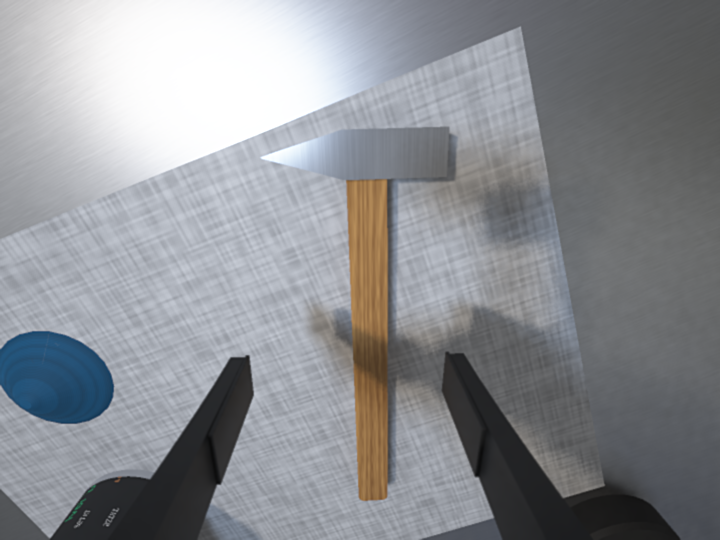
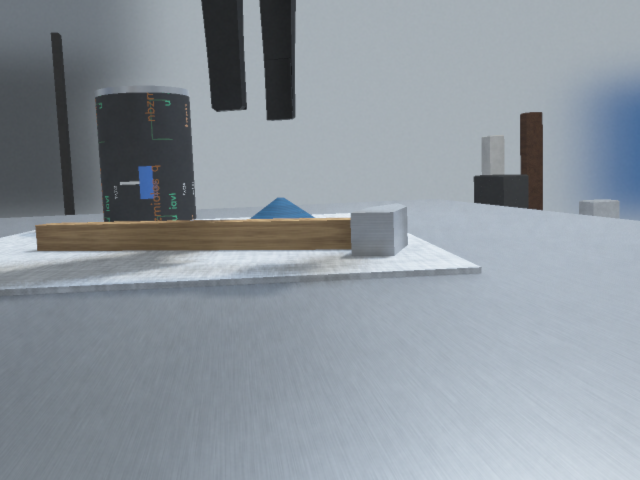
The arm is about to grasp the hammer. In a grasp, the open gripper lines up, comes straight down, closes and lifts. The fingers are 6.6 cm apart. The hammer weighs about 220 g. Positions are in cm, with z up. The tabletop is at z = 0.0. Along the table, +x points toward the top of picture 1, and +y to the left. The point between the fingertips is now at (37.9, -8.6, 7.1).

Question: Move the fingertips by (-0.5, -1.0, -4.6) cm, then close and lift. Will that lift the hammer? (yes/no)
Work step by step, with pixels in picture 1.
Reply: Open fingertips: (299, 324) and (438, 322)
Their height above the table: 2.5 cm
Way in: clear.
Between the pads: nothing. They close 1.0 cm short of it.
Answer: no
